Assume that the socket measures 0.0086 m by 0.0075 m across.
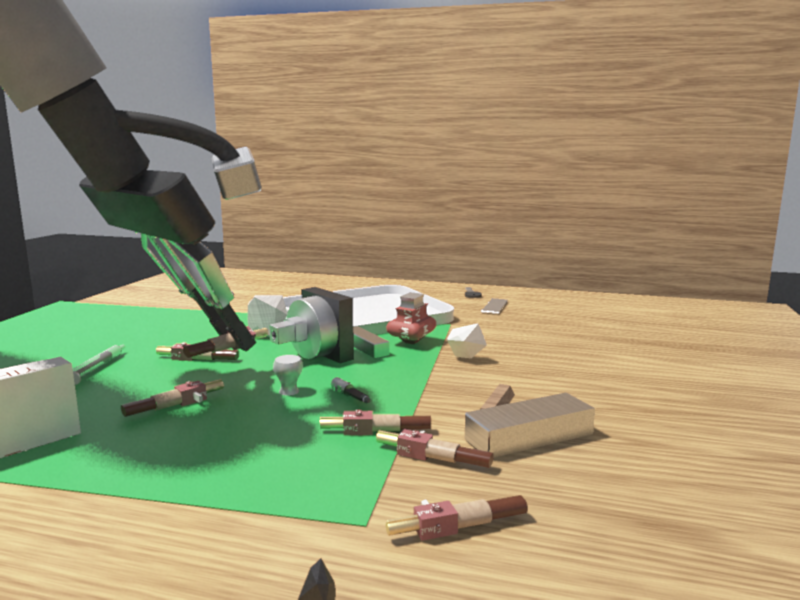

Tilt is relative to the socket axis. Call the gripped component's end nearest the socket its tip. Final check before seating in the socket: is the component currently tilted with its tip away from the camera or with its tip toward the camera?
It is tilted with its tip 5° away from the camera.

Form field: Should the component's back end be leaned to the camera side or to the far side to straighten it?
The back end should be leaned 5° to the far side.

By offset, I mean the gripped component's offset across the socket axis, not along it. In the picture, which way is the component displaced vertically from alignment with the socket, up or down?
Up

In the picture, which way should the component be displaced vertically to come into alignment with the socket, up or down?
Down

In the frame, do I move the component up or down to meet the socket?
down
